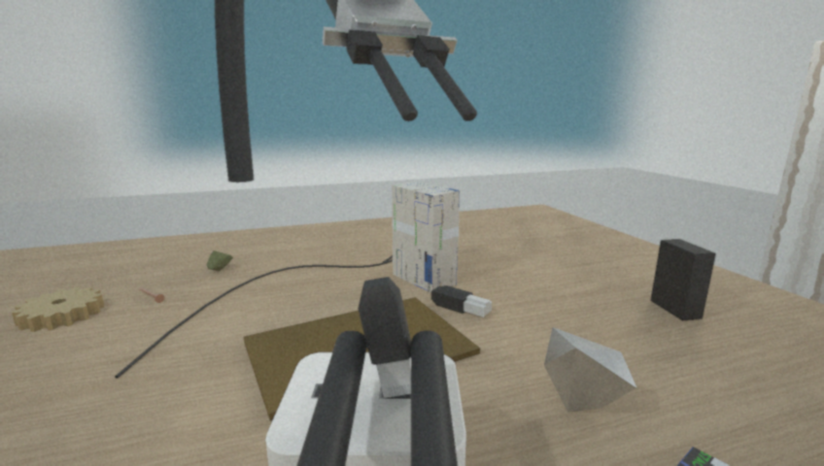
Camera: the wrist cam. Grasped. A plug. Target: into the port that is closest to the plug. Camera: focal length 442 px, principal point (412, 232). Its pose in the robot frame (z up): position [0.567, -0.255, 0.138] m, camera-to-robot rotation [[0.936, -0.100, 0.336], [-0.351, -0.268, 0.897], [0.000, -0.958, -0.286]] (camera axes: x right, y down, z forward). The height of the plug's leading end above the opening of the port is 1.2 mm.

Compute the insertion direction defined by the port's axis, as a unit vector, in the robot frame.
[0.00, 0.00, -1.00]
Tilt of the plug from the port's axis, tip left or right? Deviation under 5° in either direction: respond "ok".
Right
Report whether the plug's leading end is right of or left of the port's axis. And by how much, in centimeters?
Right, 0.1 cm
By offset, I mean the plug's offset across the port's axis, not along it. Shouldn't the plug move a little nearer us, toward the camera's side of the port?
No
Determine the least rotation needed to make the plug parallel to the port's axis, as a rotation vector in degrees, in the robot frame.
[4, 10, 0]
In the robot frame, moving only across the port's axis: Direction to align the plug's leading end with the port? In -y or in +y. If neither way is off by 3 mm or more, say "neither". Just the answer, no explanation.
neither
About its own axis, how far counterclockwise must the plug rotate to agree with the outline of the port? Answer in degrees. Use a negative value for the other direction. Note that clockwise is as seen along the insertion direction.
-0.3
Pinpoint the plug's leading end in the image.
(400, 389)
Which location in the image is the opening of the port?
(398, 391)
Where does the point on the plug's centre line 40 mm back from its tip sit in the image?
(377, 289)
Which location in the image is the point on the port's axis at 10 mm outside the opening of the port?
(398, 367)
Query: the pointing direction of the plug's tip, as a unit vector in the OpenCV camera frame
[0.18, 0.94, 0.28]
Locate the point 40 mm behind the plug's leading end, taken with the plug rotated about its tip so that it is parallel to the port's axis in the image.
(399, 287)
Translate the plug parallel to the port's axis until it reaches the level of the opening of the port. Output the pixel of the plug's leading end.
(400, 392)
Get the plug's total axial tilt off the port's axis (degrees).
10.5°
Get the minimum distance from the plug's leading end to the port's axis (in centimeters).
0.1 cm
